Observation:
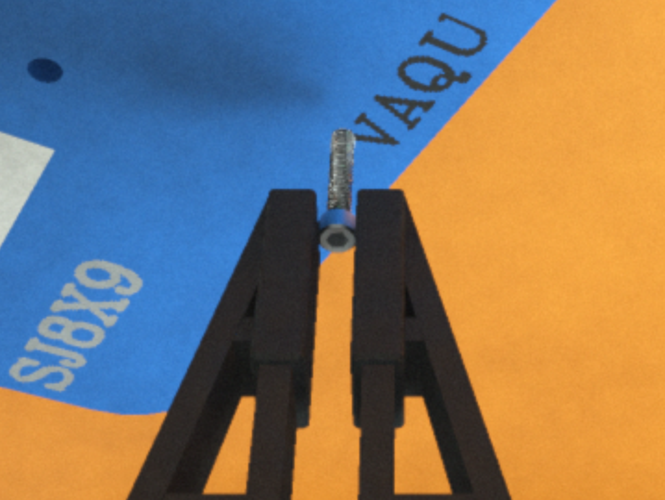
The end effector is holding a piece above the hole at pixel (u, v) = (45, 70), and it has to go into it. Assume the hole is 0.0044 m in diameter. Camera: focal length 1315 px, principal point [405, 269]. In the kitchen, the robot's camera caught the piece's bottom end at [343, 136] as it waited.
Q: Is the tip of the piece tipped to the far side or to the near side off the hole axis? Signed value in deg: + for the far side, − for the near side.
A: 8.8

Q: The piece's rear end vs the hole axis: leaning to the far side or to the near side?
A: near side

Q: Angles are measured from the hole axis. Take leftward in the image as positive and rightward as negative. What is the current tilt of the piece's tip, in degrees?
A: -3.4°

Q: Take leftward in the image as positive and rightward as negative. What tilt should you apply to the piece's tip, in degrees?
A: 3.4°

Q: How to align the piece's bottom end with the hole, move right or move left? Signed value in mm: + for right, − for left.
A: -38

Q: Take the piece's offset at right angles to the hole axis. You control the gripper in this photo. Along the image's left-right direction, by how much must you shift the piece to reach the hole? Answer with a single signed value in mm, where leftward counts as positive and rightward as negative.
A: +38 mm

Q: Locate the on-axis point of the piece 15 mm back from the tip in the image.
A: [338, 215]

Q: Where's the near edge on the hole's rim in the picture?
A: [44, 58]

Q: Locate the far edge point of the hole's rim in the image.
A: [45, 82]

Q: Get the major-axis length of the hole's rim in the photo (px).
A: 36 px

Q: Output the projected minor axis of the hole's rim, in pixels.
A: 24 px

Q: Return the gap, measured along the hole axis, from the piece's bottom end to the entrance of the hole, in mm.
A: 7 mm

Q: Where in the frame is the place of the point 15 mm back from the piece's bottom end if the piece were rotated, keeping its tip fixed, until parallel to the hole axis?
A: [343, 229]

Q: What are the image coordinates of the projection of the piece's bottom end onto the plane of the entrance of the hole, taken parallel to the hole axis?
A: [342, 96]
